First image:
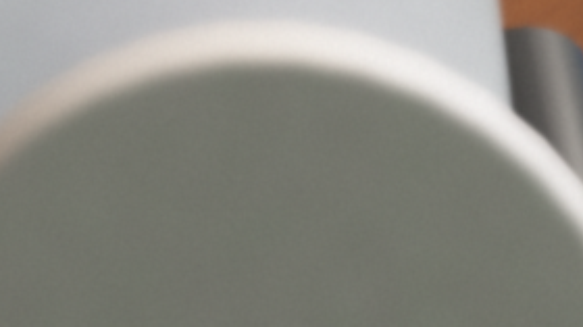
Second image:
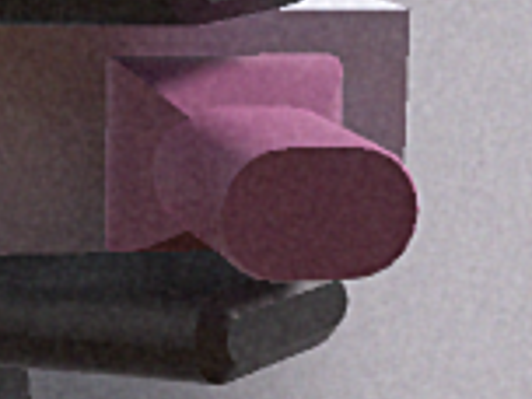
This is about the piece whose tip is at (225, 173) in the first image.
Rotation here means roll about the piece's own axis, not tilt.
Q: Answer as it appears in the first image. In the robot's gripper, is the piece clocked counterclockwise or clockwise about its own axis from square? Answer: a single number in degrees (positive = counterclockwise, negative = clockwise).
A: 6
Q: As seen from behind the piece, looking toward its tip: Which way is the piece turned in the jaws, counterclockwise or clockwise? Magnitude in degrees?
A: 6 deg counterclockwise
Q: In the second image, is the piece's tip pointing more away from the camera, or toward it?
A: Toward
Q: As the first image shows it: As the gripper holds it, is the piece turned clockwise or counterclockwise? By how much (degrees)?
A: 6 deg counterclockwise
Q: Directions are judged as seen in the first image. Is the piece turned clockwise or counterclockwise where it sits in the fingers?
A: Counterclockwise
